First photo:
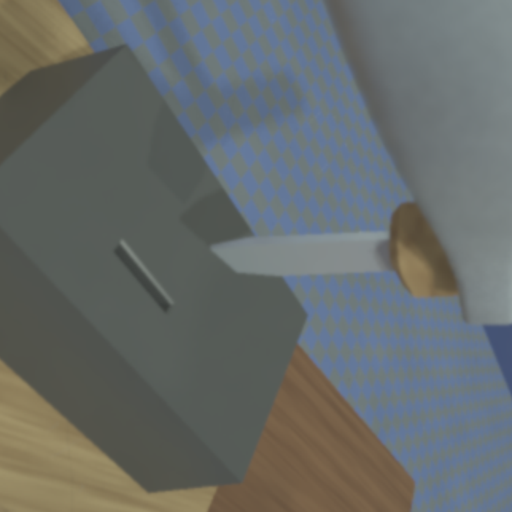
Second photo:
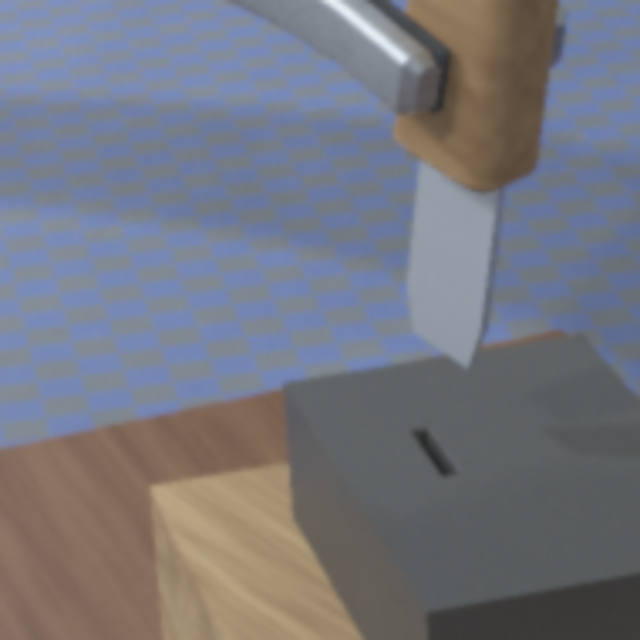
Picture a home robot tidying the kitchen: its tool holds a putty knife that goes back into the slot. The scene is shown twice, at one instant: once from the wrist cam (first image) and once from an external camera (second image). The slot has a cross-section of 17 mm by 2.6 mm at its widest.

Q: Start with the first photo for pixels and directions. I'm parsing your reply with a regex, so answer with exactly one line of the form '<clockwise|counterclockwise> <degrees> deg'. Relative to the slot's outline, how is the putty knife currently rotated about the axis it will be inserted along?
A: counterclockwise 27 deg
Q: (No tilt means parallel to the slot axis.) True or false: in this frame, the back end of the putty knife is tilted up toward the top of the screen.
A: False
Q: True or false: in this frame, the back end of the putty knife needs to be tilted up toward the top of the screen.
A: True
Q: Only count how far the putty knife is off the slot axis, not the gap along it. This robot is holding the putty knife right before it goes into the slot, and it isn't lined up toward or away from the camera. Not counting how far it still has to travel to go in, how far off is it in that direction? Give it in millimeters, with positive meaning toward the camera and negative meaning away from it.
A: -1.5 mm
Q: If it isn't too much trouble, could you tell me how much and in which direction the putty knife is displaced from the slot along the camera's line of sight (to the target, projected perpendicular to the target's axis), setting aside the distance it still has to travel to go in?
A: 1.5 mm away from the camera
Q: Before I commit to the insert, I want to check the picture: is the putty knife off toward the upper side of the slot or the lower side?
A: It's off toward the upper side in the picture.
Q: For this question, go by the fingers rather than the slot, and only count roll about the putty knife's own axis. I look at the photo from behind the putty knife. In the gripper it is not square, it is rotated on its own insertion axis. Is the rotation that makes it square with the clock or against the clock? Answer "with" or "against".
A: with
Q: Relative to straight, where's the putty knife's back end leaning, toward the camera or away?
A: It's leaning away from the camera.
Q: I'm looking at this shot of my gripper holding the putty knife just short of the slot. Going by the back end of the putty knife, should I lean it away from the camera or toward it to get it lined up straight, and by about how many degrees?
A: Toward the camera, 11°
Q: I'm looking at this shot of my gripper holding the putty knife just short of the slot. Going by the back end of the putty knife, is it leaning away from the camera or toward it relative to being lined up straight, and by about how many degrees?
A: Away from the camera, 11°
